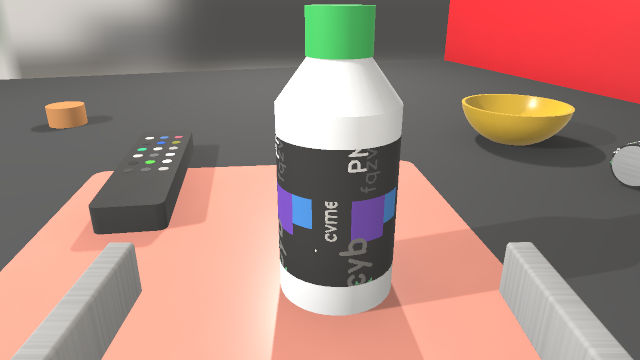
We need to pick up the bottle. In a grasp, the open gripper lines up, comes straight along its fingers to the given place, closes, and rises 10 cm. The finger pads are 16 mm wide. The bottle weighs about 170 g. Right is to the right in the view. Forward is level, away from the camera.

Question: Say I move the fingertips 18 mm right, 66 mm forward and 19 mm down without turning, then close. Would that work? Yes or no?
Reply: No

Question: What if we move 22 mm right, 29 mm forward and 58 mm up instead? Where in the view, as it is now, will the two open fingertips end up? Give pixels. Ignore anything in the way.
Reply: (224, 39) and (572, 40)

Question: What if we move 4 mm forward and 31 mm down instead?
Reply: (157, 347) and (482, 347)
